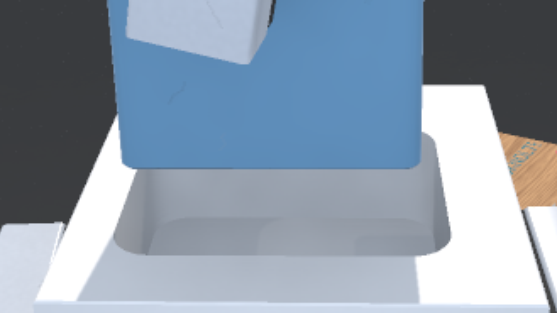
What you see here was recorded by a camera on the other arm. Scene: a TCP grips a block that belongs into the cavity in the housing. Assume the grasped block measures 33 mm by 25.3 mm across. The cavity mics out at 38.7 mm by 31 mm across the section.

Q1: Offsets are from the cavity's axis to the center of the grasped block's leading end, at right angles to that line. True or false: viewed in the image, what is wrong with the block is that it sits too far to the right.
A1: False
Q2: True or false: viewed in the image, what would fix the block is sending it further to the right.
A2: True
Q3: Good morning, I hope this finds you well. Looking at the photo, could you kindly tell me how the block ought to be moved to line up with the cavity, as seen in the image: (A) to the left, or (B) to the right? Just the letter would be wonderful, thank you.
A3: B
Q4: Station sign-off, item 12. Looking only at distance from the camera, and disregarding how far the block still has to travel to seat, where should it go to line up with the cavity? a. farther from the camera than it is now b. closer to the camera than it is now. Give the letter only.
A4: a
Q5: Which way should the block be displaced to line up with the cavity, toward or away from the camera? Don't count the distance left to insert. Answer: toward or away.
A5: away
